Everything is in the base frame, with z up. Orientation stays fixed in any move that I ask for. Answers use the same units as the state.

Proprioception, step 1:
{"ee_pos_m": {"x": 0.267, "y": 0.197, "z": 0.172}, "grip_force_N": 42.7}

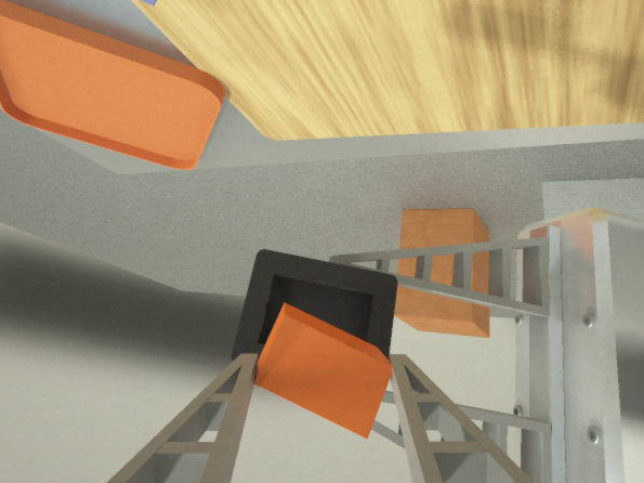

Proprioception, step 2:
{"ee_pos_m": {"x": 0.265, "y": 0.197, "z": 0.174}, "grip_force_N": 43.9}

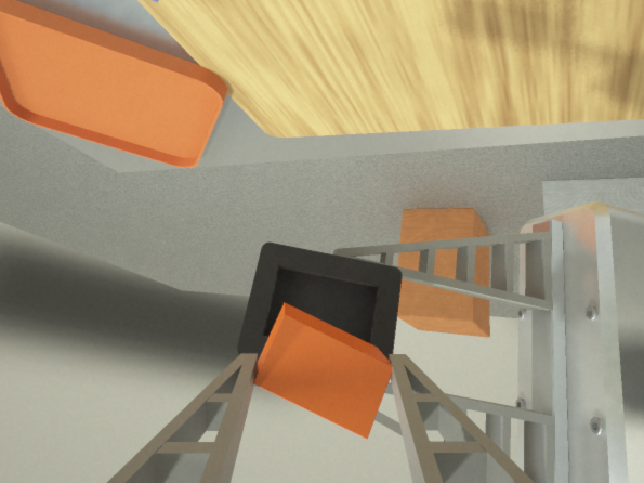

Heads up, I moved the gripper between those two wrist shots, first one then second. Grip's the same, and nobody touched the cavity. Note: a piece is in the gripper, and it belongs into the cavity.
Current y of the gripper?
0.197 m

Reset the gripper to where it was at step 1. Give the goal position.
{"x": 0.267, "y": 0.197, "z": 0.172}
